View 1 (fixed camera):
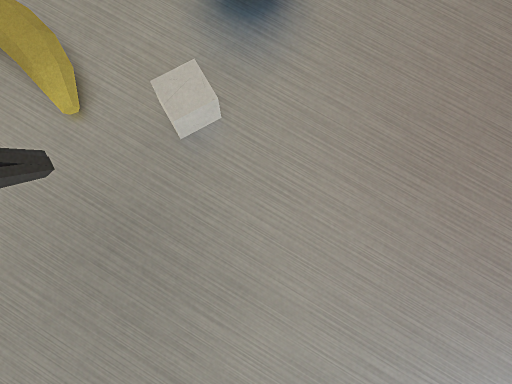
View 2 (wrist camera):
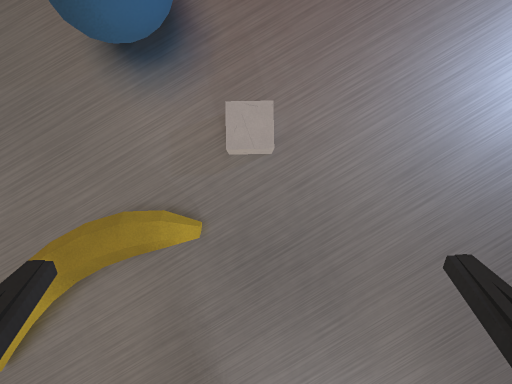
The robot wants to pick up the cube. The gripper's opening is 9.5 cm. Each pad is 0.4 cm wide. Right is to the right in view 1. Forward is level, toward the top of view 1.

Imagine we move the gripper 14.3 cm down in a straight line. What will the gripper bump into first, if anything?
The banana
